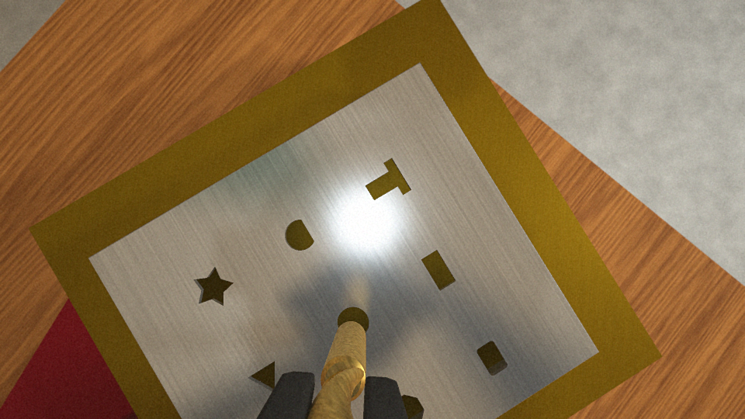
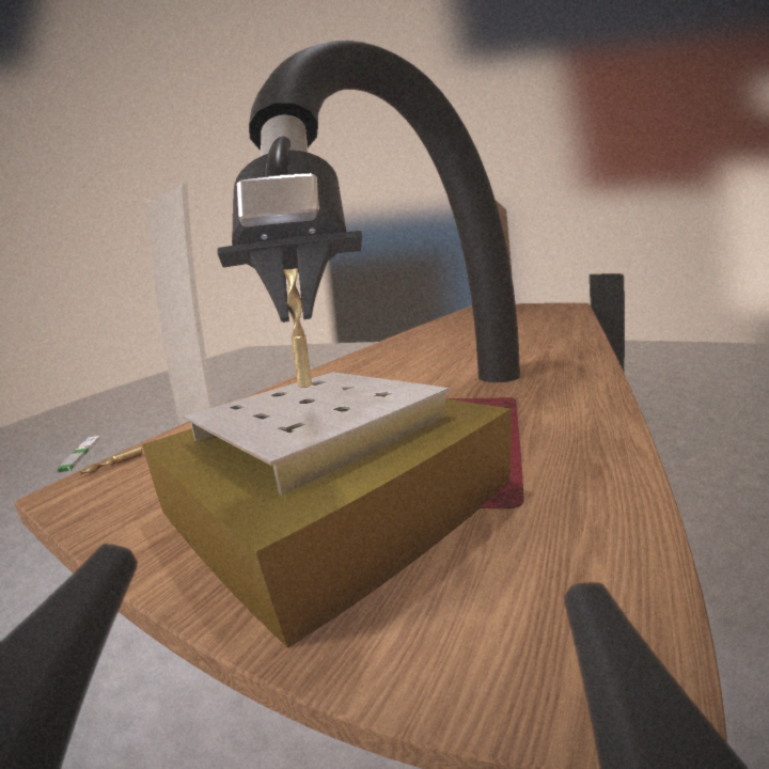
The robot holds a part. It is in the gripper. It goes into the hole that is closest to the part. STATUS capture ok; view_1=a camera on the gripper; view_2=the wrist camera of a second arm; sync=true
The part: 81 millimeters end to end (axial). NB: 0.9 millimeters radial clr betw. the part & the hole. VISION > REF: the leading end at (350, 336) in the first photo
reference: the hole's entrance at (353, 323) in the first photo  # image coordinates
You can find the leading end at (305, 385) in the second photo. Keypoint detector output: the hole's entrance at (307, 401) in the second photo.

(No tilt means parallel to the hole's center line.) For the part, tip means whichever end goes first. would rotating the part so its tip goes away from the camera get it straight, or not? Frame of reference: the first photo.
no
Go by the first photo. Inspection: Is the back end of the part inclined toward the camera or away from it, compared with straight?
The back end is inclined 5° toward the camera.
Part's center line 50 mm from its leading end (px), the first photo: (337, 412)
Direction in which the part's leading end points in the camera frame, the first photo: [-0.02, 0.13, 0.99]
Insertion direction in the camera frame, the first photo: [-0.02, 0.04, 1.00]
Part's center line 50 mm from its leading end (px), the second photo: (295, 315)
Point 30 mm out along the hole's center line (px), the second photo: (301, 359)
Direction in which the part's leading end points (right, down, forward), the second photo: [0.07, 0.94, 0.33]
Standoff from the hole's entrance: 10.9 mm
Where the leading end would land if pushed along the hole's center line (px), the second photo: (307, 400)
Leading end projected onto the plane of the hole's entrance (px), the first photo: (352, 325)
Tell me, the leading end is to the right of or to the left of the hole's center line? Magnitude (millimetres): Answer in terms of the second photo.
Right, 0.2 mm
